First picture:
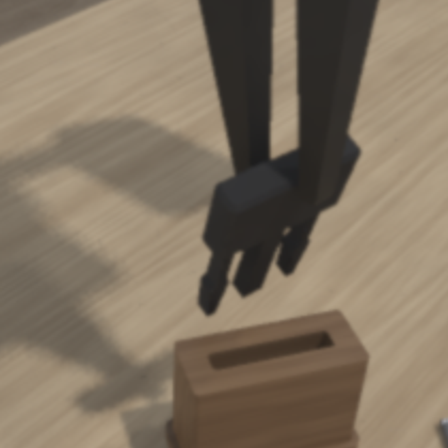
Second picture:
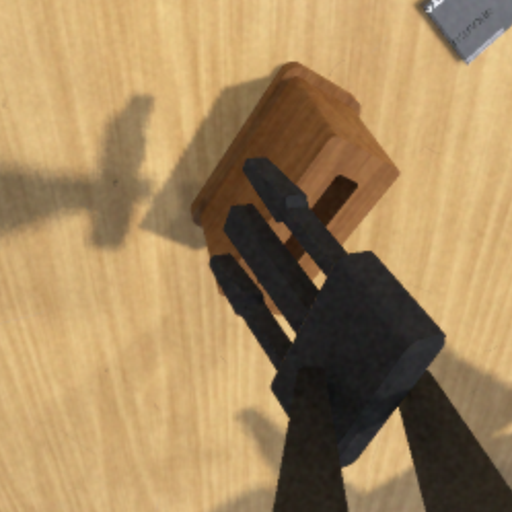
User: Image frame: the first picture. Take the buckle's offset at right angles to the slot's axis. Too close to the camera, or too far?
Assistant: Too far.
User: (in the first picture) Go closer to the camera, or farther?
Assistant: Closer.
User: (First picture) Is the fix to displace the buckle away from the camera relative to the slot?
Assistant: No
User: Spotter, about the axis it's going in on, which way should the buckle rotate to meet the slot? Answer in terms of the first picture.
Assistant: Clockwise
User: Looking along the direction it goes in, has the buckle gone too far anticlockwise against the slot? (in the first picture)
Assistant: Yes
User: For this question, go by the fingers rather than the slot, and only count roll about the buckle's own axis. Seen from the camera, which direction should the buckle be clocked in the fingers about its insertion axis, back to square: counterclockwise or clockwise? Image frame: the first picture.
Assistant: counterclockwise
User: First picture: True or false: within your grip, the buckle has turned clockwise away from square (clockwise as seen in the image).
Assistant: True
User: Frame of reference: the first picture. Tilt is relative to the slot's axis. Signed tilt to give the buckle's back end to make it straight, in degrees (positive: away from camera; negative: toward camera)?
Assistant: +18°
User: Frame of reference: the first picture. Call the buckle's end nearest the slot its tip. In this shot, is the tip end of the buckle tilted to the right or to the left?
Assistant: It's tilted to the left.
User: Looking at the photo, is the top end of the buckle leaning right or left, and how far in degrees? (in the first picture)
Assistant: Right, 9°
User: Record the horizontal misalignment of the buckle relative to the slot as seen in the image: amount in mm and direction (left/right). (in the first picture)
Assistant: 7.6 mm left
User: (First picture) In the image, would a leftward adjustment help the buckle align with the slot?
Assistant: No
